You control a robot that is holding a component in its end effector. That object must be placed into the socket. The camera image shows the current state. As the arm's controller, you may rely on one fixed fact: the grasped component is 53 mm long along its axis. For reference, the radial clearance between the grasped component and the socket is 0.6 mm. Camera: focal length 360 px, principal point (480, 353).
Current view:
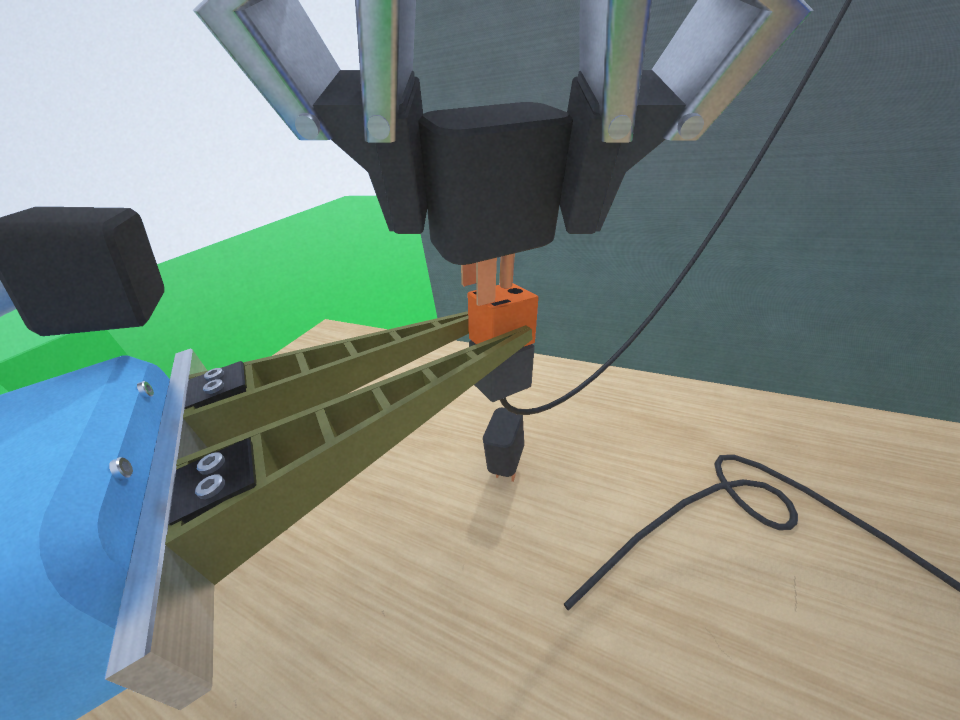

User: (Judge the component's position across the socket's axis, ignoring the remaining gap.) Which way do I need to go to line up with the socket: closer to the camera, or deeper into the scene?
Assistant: Deeper into the scene.
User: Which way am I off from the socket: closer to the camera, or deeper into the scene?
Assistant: Closer to the camera.
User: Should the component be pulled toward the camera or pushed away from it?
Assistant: pushed
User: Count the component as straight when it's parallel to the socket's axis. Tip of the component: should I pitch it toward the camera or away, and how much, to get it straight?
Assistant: Toward, 13.7°
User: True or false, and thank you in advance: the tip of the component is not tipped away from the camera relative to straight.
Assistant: False
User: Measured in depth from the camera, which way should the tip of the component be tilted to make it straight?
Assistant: Toward the camera
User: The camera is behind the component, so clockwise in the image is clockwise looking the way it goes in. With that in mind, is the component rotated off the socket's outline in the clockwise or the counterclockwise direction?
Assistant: It's rotated off in the clockwise direction.
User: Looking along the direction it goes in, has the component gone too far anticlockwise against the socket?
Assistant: No
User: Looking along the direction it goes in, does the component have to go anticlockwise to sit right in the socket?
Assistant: Yes
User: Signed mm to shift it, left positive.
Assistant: -4 mm
